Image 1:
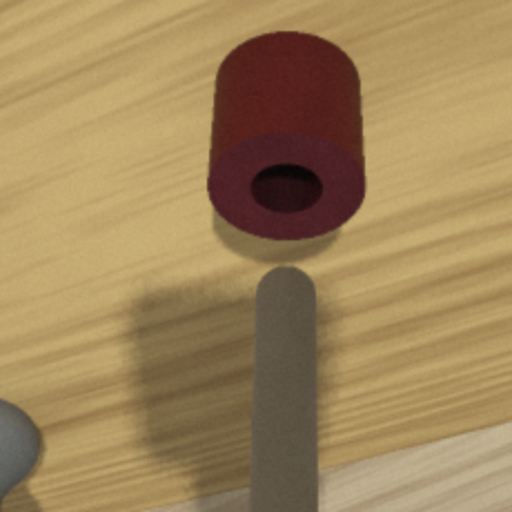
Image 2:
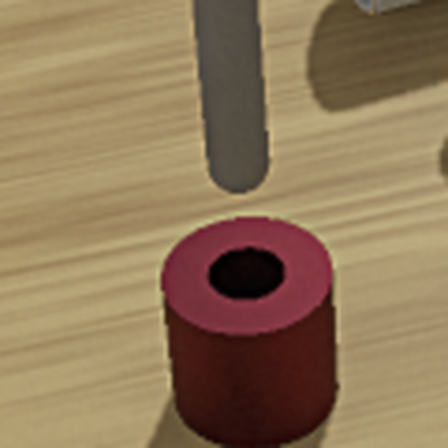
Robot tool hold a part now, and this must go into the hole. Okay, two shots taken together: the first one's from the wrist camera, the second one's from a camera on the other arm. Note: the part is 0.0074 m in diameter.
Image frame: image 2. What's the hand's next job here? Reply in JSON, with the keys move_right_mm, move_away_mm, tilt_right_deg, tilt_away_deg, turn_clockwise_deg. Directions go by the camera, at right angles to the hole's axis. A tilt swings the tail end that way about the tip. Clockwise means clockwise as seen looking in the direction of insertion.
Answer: {"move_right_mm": -0.1, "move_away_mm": 0.1, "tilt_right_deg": 0, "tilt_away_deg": 0, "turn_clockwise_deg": 0}
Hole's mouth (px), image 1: x=286, y=188
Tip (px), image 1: x=286, y=272
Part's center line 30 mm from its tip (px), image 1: x=283, y=490
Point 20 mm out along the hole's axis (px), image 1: x=285, y=310
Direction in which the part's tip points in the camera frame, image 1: [0.01, -0.78, 0.63]
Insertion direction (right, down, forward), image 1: [0.01, -0.78, 0.63]
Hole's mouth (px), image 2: x=246, y=273
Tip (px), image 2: x=240, y=186
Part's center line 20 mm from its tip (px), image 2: x=229, y=50
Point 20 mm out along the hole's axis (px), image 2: x=236, y=146
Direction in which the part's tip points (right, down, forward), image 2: [0.05, 0.75, 0.66]
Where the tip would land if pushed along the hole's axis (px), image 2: x=247, y=274
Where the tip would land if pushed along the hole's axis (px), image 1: x=287, y=189
